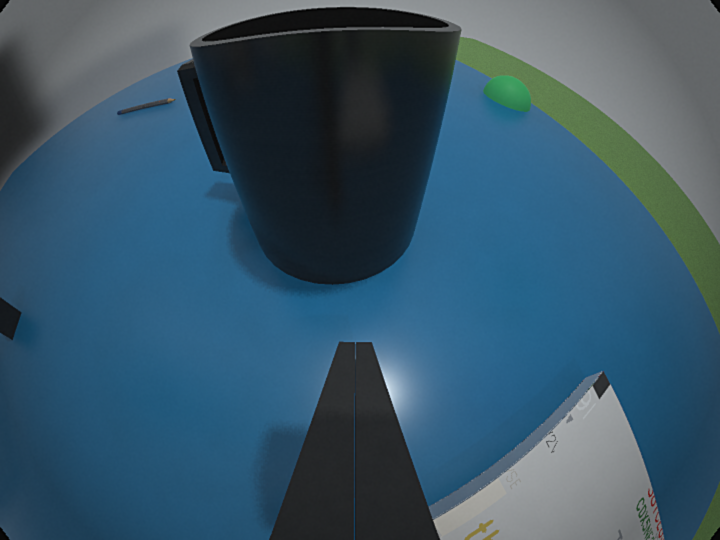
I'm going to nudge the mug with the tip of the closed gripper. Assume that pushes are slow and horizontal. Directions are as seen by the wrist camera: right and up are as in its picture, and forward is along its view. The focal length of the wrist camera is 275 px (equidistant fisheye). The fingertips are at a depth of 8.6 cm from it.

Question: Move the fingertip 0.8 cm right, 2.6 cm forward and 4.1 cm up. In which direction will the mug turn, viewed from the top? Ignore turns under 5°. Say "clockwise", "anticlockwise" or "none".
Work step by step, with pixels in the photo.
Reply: The push goes from (355, 355) to (376, 237).
In the photo, it goes mostly up.
The center of mass is at (317, 145). Projected to the push's height, it's at (321, 192).
The push's line passes right of the center of mass.
Pushing up, right of the center of mass, turns it counterclockwise.
Answer: anticlockwise
